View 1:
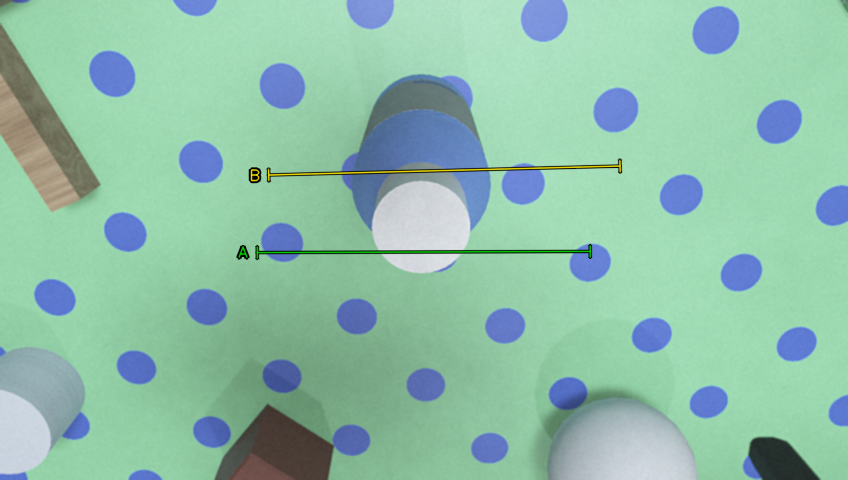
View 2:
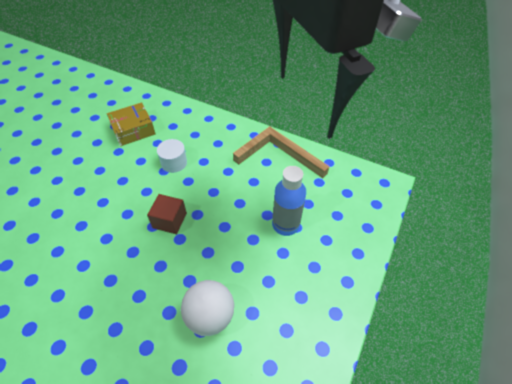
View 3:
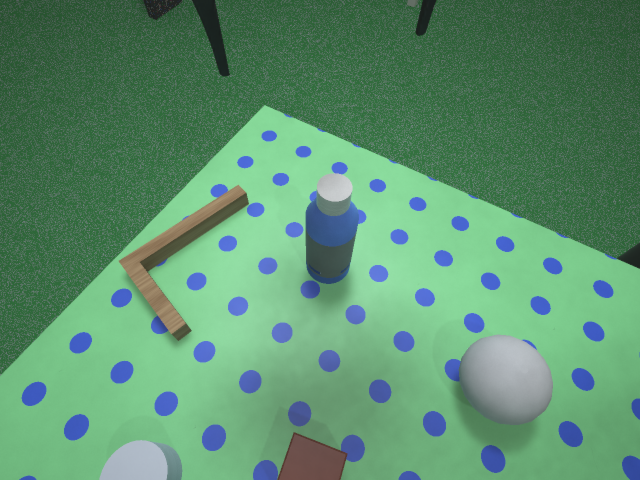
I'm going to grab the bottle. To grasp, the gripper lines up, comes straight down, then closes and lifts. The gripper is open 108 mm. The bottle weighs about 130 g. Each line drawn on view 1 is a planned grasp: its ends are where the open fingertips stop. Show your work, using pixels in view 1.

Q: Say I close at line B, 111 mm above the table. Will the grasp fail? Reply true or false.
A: Open fingertips: [268, 174] and [620, 166]
Way in: clear.
The fingers overlap it by 21 mm from their tips.
They only catch its edge, so the first finger pushes it aside.
Answer: true
